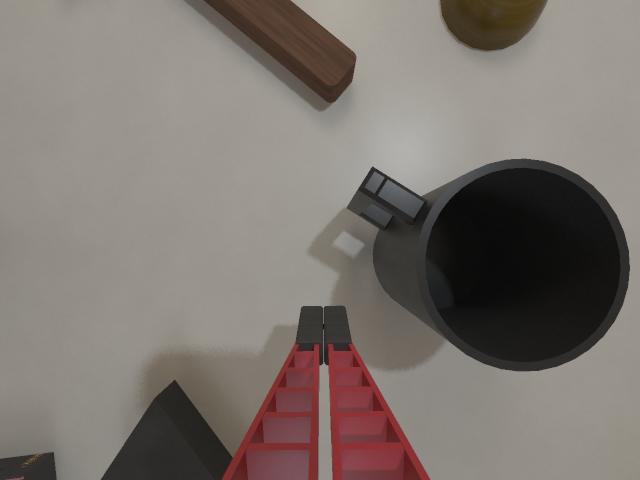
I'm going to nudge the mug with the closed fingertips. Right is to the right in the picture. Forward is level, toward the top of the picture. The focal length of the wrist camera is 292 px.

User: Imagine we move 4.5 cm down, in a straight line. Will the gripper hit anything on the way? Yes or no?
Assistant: No
